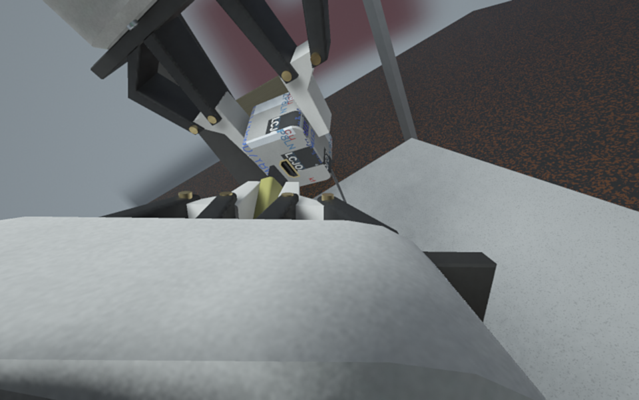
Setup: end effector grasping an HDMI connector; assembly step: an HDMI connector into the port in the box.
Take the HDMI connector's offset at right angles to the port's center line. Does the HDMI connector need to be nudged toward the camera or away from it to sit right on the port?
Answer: Away from it
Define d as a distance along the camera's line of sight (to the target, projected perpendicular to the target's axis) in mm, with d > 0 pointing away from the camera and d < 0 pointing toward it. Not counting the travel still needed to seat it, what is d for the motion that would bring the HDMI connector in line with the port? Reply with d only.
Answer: 7.7
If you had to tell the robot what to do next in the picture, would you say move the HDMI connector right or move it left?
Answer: I'd say move it right.
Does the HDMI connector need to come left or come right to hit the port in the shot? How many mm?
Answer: Right, 5.7 mm
